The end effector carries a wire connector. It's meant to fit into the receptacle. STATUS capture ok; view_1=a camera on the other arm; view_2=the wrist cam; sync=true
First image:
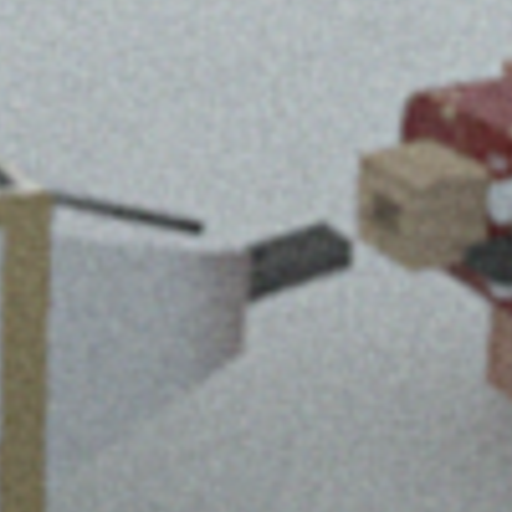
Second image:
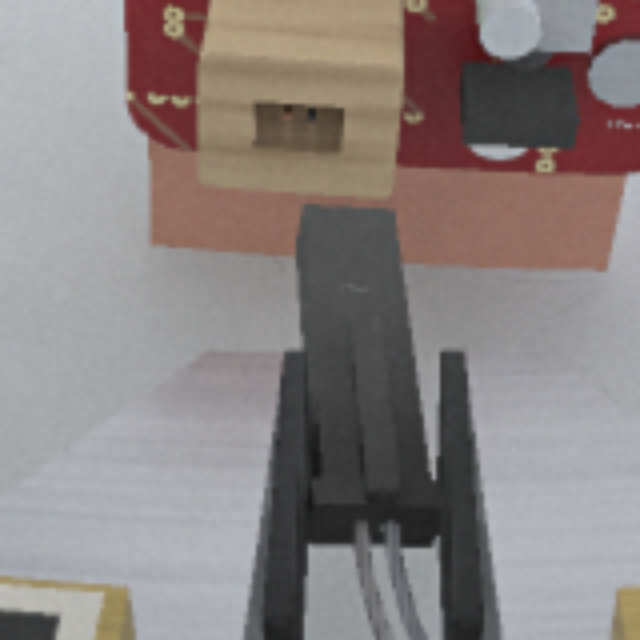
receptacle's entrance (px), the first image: [385, 212]
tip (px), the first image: [339, 243]
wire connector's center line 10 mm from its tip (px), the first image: [279, 263]
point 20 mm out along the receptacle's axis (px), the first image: [263, 237]
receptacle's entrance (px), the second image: [298, 128]
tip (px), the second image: [344, 224]
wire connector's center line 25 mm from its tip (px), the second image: [370, 488]
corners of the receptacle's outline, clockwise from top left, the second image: [253, 101], [345, 107], [341, 154], [251, 148]
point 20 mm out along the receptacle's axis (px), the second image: [283, 295]
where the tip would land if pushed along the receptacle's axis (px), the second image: [347, 144]
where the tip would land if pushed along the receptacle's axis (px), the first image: [400, 230]
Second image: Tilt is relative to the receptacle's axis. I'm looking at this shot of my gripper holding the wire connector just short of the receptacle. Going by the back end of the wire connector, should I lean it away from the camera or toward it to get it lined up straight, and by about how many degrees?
Toward the camera, 4°
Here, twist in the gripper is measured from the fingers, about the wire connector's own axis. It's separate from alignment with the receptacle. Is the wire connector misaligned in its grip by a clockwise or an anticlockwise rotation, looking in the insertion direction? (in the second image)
Clockwise
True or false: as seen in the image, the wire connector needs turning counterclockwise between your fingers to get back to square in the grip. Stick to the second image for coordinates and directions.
True
